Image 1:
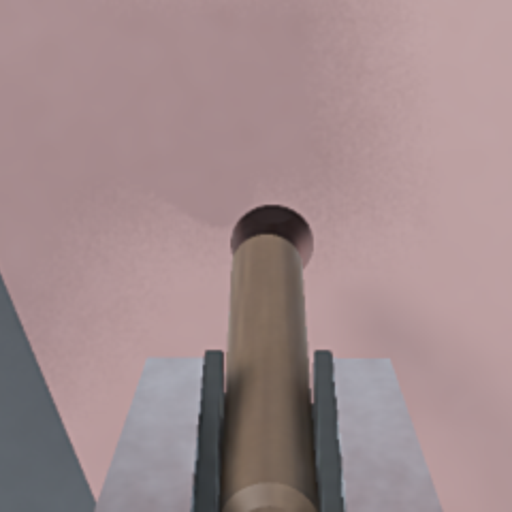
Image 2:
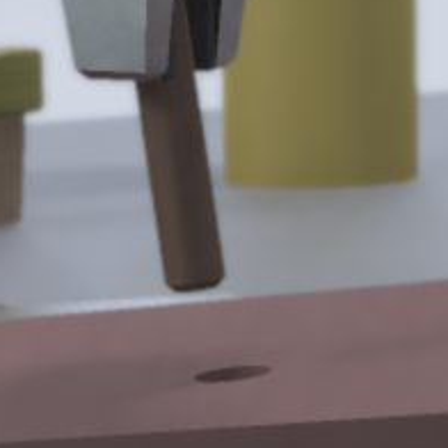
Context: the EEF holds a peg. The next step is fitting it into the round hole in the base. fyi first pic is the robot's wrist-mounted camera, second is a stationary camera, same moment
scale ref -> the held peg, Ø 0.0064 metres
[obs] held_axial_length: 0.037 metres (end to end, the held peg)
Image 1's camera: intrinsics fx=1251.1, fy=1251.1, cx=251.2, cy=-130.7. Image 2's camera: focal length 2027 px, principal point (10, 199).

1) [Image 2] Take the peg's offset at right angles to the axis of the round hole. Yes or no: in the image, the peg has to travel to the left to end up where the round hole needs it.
No
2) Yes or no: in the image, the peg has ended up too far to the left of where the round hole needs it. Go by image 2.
Yes
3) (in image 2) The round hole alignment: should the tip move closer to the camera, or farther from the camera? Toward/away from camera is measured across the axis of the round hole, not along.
closer
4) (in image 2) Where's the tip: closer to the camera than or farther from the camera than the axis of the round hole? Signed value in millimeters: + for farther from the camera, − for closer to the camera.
1
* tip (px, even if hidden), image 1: (266, 263)
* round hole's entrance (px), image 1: (272, 243)
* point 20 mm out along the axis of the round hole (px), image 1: (273, 357)
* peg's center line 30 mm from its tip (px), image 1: (268, 472)
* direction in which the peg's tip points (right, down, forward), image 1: [0.01, -0.15, 0.99]
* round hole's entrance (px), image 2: (232, 373)
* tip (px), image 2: (196, 288)
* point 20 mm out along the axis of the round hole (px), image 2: (206, 183)
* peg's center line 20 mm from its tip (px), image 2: (168, 98)
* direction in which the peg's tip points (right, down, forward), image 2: [0.15, 0.99, 0.06]
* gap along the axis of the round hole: 9 mm
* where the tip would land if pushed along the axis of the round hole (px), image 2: (208, 375)
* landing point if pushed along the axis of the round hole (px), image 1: (266, 218)
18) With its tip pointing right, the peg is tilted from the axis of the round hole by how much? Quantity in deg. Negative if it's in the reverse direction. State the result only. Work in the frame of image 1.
0
